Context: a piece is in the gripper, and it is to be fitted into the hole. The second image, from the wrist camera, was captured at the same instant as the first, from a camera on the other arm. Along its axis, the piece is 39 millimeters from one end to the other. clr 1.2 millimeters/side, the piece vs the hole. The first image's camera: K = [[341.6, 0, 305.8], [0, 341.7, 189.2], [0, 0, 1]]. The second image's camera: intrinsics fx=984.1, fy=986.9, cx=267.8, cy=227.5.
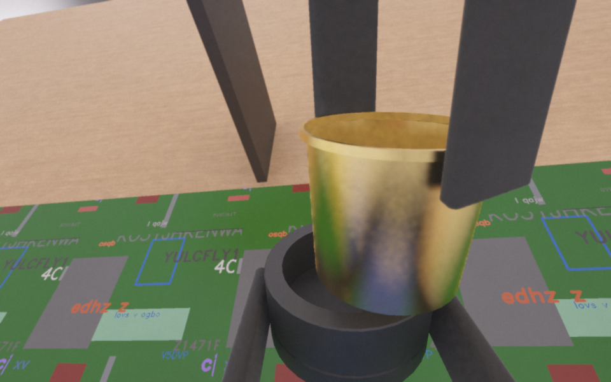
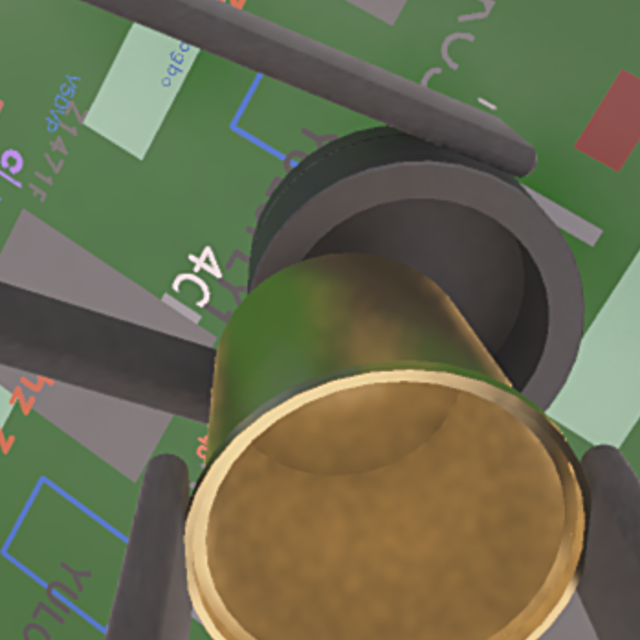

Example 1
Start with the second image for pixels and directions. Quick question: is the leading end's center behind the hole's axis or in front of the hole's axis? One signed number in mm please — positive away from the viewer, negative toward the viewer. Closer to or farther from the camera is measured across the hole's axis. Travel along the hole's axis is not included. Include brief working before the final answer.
The second image: leading end at (342, 370), hole at (414, 326)
The first image: leading end at (384, 267), hole at (348, 261)
Let g be the gap along the axis, d the offset away from the second image's camera, and s the offset to the right in the second image
s ≈ -11.9 mm
In the second image it looks 2.9 mm out along the axis: 0.43 g + 0.9 d + 0.08 s = 2.9
In the first image it looks -1.0 mm out along the axis: 0.78 g + 0.43 d + 0.45 s = -1.0
Solving: g = 4.4 mm, d = 2.2 mm
So: 2.2
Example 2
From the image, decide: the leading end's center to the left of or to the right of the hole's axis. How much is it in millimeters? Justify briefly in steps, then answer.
Leading end at (342, 370), hole at (414, 326)
Gap along the axis ≈ 4.2 mm
Pushed straight in, it lands at (340, 357)
Its miss has a component of 79.1 px to the left
Scale that way ≈ 6.65 px/mm
Offset = 79.1 / 6.65 = 11.9 mm
So: left, 11.9 mm
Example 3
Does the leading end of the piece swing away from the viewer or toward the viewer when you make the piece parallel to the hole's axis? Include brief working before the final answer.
If it were straight, the piece would be seen about 27° from end-on
It's seen about 32° from end-on
Its tail end leans 32 - 27 = 5° away from the viewer, so its leading end points toward the viewer
So: away
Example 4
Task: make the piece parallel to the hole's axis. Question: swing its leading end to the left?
no
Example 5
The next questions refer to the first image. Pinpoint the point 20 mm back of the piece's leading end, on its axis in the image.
(390, 200)
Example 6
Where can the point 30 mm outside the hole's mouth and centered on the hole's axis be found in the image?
(349, 170)
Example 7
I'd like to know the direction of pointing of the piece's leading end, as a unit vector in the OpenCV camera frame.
[0.01, 0.93, 0.36]
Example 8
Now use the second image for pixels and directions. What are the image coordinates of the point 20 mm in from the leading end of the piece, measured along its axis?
(363, 450)
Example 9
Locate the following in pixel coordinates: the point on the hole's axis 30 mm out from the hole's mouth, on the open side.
(448, 428)
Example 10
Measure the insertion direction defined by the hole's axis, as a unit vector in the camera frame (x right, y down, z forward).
[0.01, -0.32, 0.95]
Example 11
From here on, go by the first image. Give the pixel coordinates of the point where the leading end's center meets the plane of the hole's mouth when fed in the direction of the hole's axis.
(383, 279)
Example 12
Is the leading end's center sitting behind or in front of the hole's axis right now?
in front
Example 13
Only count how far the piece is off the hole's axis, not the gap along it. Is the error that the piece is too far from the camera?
No
